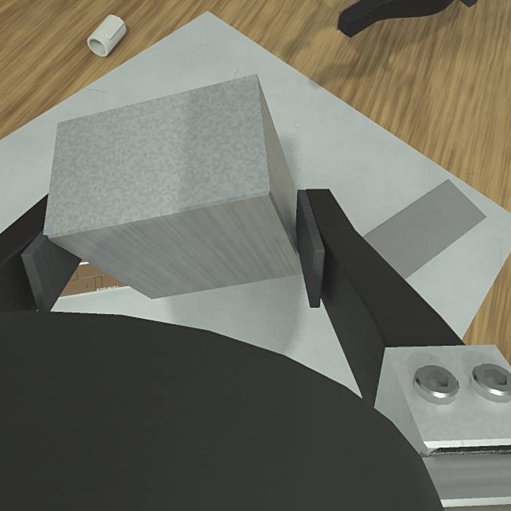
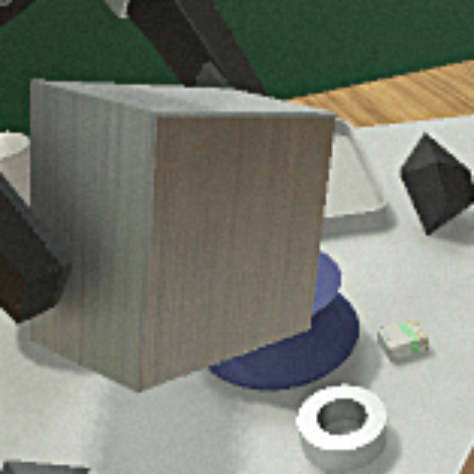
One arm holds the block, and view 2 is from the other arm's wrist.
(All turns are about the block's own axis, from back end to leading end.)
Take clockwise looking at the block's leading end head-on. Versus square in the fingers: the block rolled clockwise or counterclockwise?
Clockwise
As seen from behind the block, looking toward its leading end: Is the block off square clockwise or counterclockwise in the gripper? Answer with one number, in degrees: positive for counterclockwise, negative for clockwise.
15
